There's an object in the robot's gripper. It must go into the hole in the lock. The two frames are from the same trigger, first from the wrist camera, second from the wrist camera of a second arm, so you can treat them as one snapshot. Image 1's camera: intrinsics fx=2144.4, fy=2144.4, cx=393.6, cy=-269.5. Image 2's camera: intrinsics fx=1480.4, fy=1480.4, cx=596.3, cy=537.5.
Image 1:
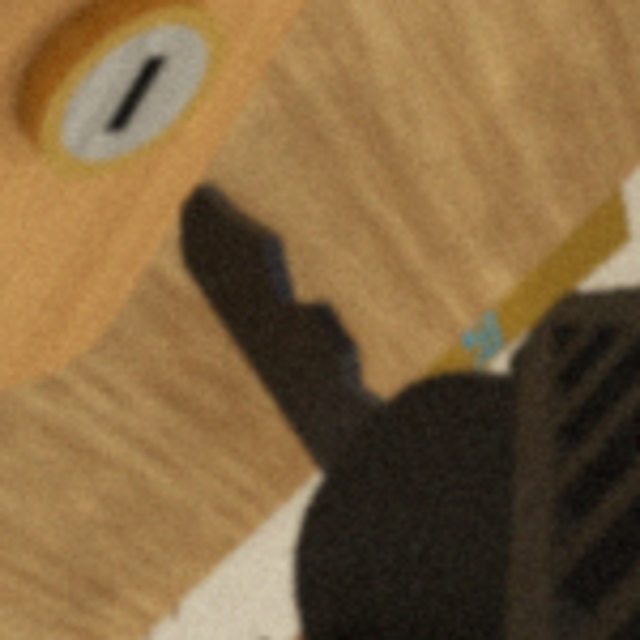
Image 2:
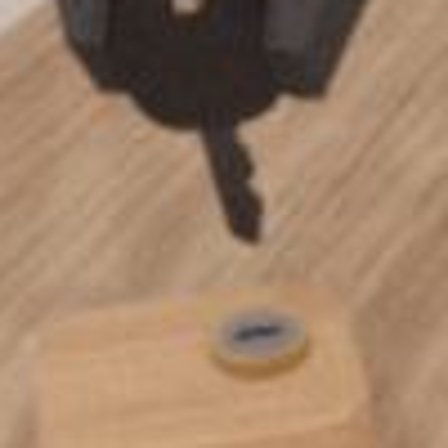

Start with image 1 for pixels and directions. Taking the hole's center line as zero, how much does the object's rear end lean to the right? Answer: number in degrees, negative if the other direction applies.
-5
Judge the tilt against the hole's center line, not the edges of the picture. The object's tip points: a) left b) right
b
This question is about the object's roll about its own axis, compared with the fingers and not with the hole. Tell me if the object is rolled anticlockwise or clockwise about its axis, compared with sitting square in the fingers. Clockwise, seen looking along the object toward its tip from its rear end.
Anticlockwise
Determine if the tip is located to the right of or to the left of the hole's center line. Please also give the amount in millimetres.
1 mm left
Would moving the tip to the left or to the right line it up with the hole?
Right
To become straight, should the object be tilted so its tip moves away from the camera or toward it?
It should be tilted so its tip moves away from the camera.
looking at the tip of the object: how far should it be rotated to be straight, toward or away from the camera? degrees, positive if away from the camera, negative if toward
+2°
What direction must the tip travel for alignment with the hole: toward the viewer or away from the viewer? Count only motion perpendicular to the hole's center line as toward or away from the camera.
Away
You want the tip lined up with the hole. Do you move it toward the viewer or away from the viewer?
Away
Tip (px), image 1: [197, 195]
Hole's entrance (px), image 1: [135, 93]
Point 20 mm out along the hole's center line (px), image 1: [285, 268]
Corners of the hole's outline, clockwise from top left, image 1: [147, 54], [169, 54], [123, 132], [101, 133]
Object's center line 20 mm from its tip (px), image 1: [348, 415]
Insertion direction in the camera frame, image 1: [-0.62, -0.55, 0.56]
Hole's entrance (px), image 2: [258, 332]
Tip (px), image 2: [255, 241]
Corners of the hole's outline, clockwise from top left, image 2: [234, 331], [280, 325], [281, 333], [235, 340]
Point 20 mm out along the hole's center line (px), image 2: [240, 232]
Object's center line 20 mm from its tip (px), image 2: [224, 135]
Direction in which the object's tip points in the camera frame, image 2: [0.08, 0.71, 0.70]
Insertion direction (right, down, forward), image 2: [-0.01, 0.72, 0.70]
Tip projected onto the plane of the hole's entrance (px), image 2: [267, 310]
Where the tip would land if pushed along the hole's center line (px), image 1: [91, 71]
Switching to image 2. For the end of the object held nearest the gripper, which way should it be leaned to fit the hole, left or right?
right
